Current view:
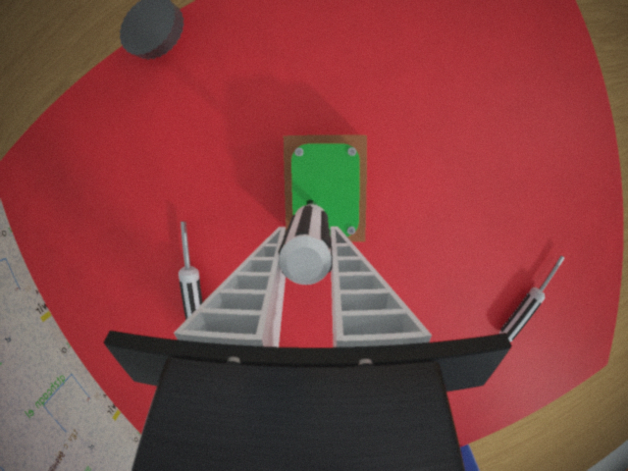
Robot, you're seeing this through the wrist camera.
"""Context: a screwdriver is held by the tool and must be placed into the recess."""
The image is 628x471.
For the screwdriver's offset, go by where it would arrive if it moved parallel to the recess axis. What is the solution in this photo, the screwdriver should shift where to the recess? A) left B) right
A
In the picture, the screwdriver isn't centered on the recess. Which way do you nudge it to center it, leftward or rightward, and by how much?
Leftward, 2.2 mm
